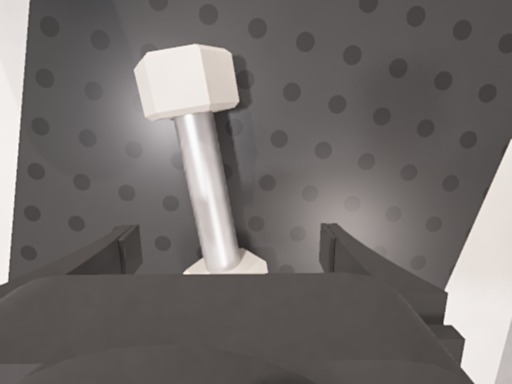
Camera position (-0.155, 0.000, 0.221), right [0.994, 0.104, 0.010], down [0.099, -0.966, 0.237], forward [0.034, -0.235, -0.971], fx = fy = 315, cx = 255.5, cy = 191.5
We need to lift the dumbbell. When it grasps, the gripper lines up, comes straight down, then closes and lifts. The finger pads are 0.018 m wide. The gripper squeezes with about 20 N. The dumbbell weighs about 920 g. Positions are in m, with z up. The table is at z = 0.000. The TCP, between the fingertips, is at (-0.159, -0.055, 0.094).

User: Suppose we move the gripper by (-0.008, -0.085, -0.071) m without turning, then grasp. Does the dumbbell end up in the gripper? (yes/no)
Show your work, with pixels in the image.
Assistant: Open fingertips: (162, 314) and (270, 312)
Their height above the table: 0.023 m
Way in: clear.
The fingers overlap it by 0.027 m from their tips.
They meet a corner or a slope.
That's too steep for friction to hold.
Answer: no

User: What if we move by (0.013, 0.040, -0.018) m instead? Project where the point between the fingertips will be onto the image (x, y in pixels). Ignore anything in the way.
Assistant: (268, 148)

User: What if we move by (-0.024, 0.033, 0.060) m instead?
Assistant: (115, 199)
